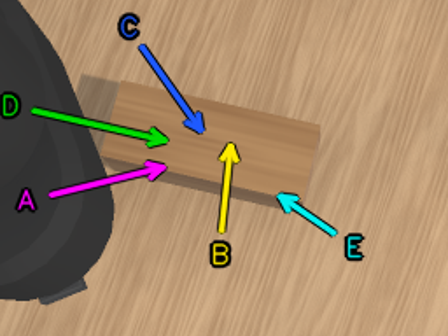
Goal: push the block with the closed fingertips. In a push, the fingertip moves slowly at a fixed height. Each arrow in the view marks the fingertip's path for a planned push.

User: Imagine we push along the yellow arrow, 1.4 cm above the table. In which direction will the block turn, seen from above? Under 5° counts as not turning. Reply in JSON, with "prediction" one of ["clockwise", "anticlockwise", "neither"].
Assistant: {"prediction": "anticlockwise"}
